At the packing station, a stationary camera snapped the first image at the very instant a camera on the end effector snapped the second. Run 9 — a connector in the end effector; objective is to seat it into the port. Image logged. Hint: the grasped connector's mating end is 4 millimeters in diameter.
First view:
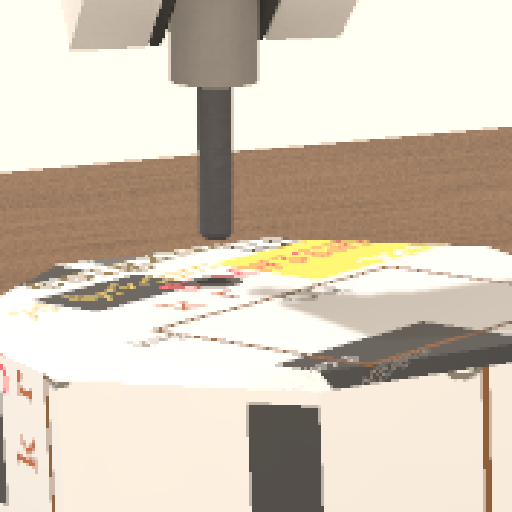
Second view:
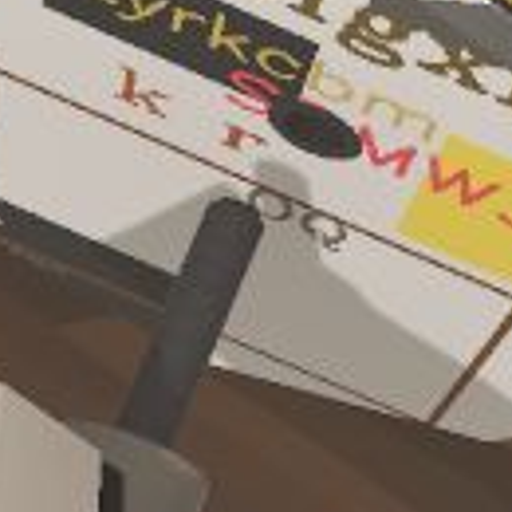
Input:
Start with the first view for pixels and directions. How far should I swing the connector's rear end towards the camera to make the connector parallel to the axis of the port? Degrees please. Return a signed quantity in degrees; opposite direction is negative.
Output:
-0.7
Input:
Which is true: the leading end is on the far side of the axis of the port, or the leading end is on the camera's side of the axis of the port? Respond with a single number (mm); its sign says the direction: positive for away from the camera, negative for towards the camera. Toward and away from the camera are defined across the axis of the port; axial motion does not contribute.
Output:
-3.7
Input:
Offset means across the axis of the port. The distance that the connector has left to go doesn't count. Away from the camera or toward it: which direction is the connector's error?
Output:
Toward the camera.
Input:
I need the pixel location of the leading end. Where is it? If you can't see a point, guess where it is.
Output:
(216, 237)
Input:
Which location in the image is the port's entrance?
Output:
(214, 282)
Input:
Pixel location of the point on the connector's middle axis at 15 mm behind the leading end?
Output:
(214, 106)
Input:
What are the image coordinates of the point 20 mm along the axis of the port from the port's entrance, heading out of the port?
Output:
(207, 109)
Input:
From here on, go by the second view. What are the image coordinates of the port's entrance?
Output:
(314, 130)
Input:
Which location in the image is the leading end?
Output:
(239, 209)
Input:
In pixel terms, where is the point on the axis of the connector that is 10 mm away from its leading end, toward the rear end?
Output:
(181, 345)
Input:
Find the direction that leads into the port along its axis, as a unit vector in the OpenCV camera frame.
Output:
[0.37, -0.88, 0.29]
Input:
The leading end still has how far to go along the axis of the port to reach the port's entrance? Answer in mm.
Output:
5.9 mm
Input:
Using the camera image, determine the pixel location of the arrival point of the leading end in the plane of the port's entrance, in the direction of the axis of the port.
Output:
(273, 132)
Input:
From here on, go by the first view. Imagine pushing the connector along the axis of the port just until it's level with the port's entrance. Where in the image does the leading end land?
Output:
(218, 288)
